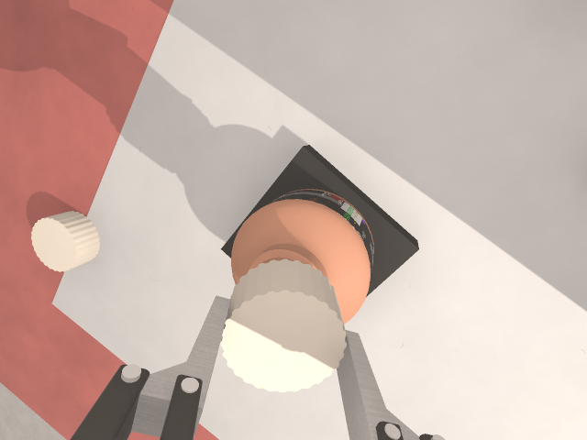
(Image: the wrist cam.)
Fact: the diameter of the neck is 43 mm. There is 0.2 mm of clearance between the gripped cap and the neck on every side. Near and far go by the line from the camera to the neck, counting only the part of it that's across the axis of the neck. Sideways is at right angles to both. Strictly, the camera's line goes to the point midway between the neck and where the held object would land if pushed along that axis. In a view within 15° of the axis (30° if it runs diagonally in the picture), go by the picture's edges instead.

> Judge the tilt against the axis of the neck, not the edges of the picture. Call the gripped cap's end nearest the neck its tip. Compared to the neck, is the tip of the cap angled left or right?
Left.
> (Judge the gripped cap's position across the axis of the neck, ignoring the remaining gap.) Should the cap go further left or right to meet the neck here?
left
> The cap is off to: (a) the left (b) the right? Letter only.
b
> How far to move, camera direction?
4.9 mm away from the camera.
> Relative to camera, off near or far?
Near
